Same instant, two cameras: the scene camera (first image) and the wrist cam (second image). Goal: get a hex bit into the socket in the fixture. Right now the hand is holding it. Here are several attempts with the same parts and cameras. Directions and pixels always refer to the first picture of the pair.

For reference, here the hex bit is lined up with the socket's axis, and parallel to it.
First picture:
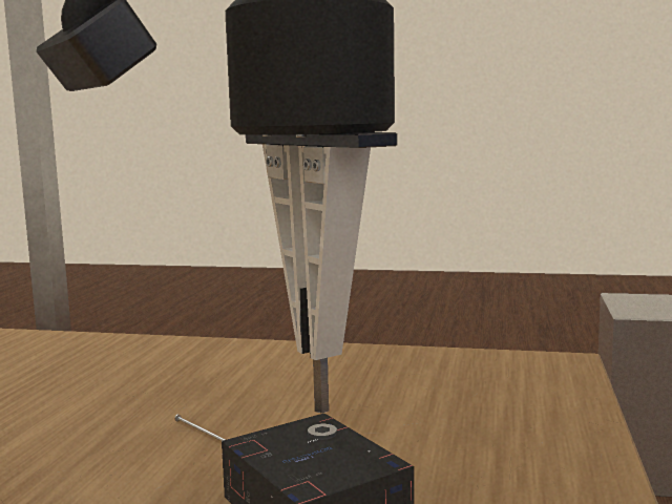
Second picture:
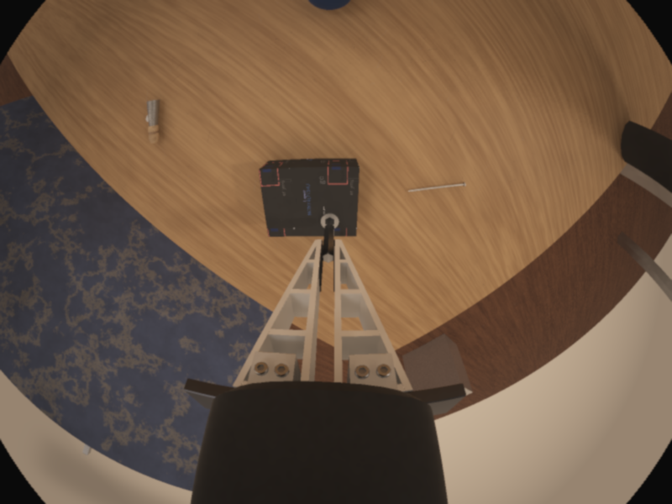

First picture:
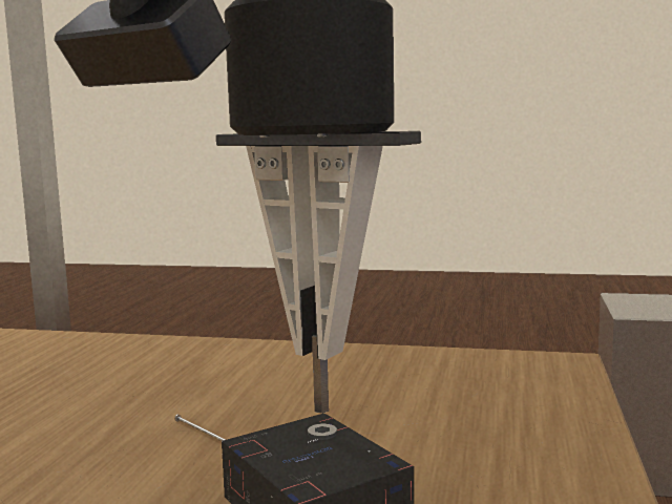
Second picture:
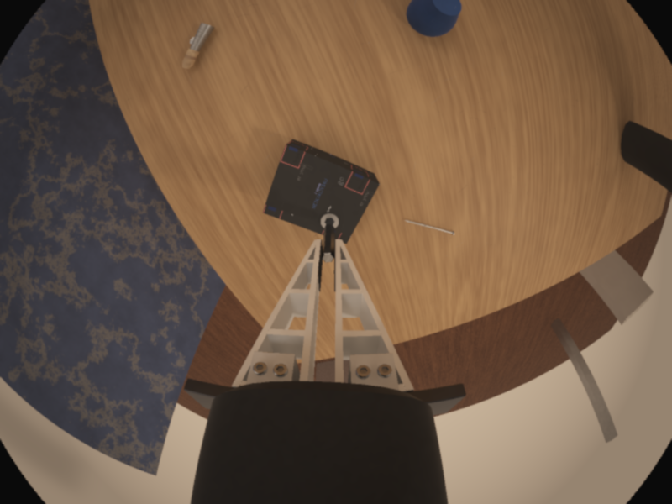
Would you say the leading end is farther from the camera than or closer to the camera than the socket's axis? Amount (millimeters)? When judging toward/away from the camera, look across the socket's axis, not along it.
0.0 mm
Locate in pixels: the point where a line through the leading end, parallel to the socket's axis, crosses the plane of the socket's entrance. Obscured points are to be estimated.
[322, 429]
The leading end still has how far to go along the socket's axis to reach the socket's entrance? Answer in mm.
10.7 mm

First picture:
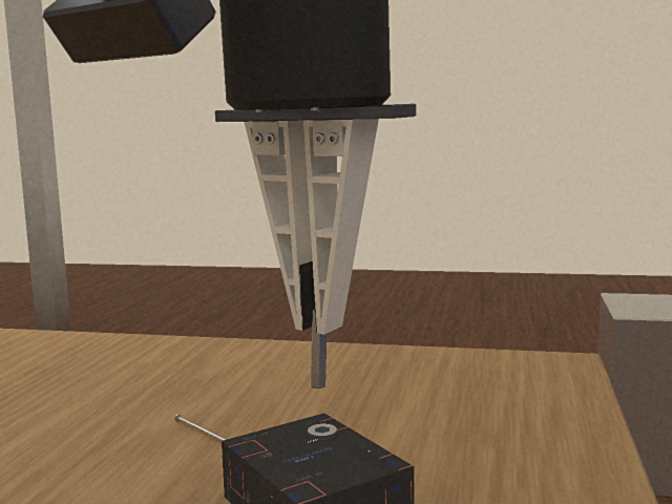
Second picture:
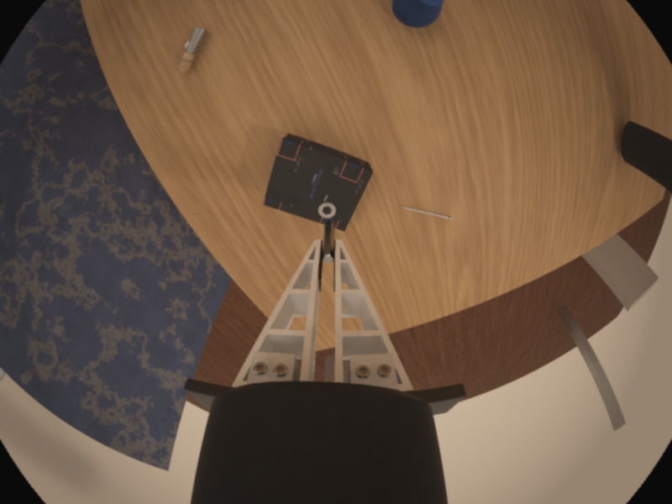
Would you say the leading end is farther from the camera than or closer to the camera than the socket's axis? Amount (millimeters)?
2.1 mm farther
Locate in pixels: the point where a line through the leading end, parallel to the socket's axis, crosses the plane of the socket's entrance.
[319, 428]
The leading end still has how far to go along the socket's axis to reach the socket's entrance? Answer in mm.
23.3 mm

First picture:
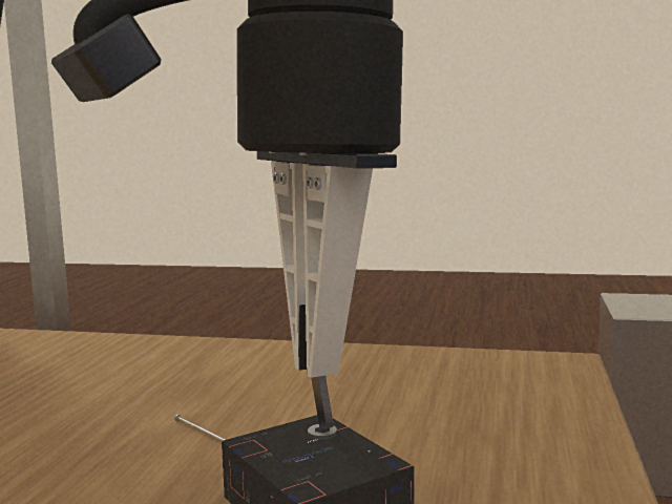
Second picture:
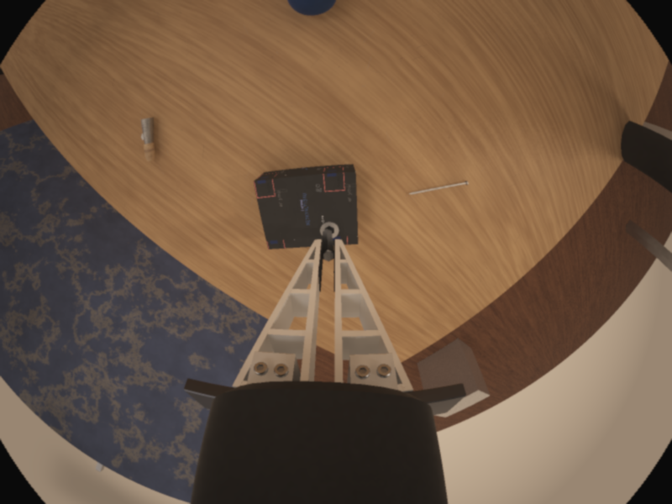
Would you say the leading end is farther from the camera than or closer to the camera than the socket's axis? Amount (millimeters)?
0.7 mm closer
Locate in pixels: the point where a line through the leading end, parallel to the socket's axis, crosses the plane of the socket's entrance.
[326, 430]
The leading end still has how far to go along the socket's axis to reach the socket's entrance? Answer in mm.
1.9 mm

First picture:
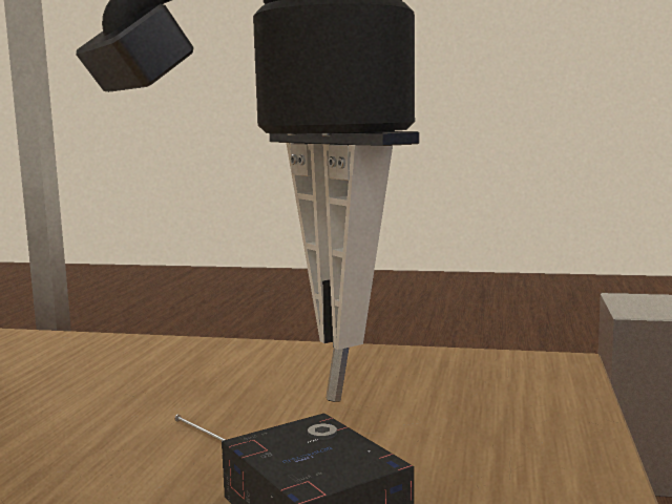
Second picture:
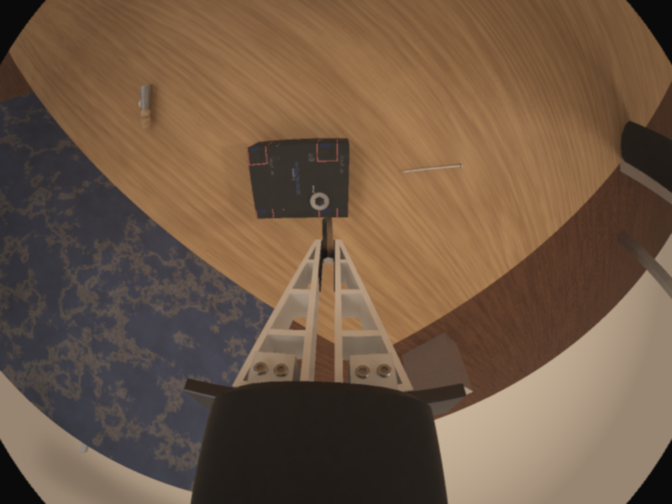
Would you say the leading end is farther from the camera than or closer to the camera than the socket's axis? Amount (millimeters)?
11.6 mm farther
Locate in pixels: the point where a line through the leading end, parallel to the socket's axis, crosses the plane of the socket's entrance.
[333, 420]
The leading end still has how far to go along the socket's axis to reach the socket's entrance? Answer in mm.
11.6 mm

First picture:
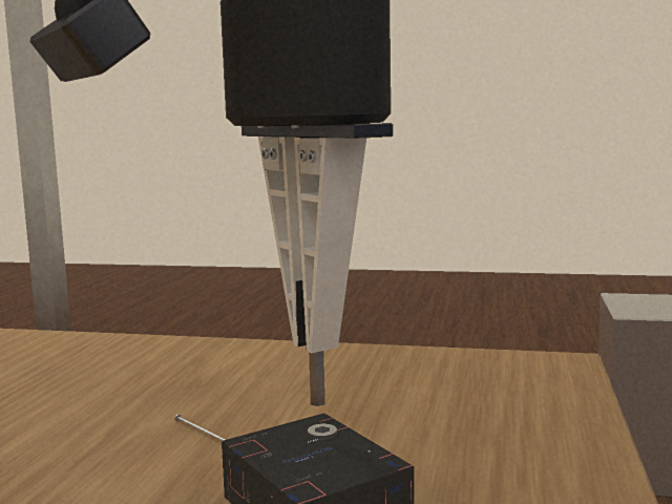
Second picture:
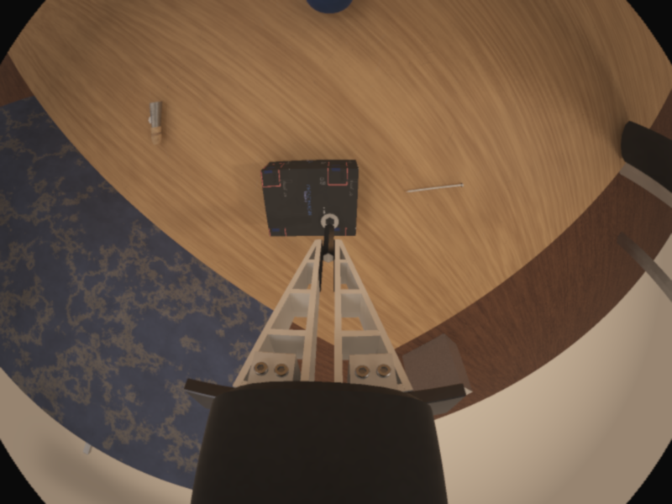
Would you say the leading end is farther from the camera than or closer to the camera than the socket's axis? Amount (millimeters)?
1.0 mm closer
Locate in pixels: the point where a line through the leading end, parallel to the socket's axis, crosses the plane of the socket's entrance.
[318, 430]
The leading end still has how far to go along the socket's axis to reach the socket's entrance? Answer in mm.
15.0 mm
